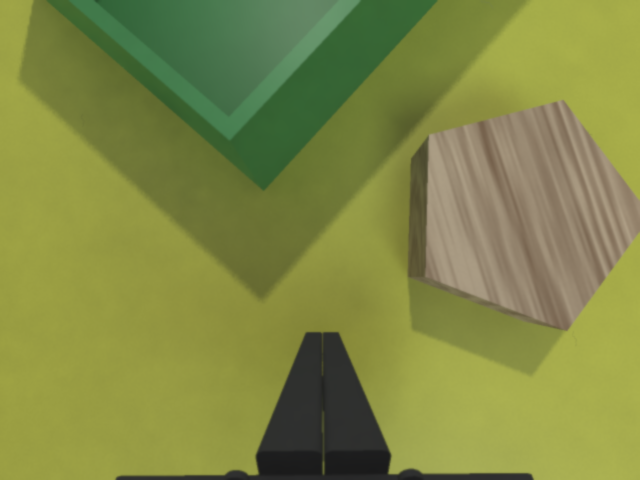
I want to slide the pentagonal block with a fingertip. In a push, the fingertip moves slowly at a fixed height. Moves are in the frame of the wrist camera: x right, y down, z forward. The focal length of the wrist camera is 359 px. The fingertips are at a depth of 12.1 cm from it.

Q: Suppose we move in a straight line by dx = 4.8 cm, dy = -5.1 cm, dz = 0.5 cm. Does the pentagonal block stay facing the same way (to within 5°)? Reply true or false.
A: false

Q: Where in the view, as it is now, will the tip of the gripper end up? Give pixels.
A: (459, 186)
